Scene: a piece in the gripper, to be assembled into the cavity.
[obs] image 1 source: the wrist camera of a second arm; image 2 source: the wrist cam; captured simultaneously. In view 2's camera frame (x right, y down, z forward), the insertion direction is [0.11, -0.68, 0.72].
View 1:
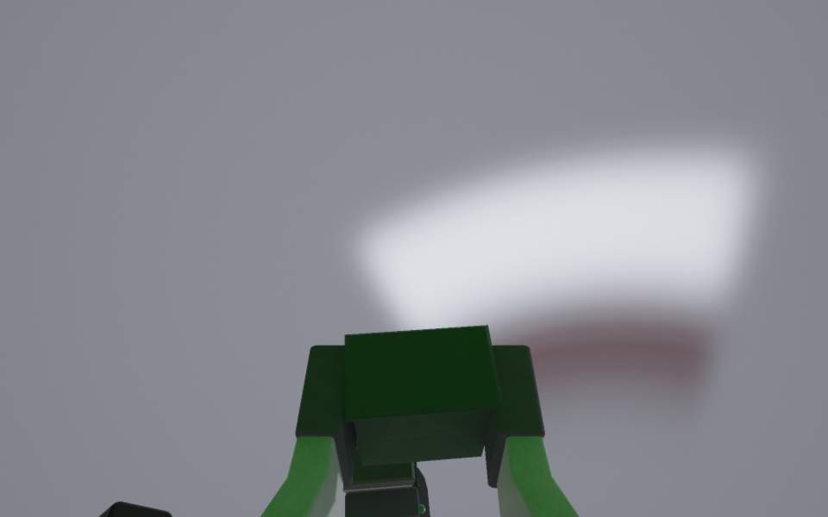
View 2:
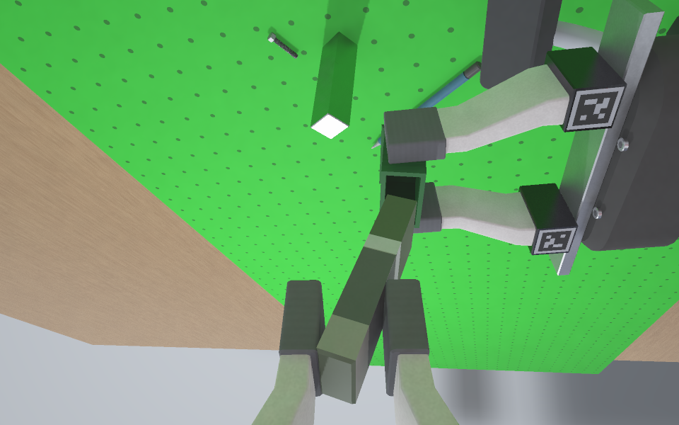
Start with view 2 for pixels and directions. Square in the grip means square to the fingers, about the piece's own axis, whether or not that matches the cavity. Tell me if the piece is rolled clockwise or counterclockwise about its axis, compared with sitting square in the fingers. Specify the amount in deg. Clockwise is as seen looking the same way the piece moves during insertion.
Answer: Clockwise, 0.2°
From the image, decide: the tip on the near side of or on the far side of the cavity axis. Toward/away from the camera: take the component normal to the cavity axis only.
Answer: Near side
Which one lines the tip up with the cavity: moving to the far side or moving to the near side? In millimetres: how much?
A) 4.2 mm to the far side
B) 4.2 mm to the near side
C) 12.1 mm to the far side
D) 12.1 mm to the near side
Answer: C
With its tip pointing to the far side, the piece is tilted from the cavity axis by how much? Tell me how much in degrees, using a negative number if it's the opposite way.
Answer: 1.4
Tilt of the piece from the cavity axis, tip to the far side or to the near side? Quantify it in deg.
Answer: Far side, 1.4°
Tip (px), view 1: [375, 463]
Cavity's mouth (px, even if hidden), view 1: [419, 428]
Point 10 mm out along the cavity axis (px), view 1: [419, 443]
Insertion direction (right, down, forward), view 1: [0.01, -0.64, -0.77]
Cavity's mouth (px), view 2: [401, 201]
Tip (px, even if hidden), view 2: [400, 220]
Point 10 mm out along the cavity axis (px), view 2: [400, 218]
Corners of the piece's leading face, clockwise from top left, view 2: [390, 195], [415, 200], [409, 244], [387, 238]
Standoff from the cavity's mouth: 23.4 mm
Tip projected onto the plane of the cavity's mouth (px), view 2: [402, 177]
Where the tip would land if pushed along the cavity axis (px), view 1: [370, 429]
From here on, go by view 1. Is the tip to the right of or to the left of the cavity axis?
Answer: Left
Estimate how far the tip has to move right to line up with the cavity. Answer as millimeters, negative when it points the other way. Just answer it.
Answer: 12.1
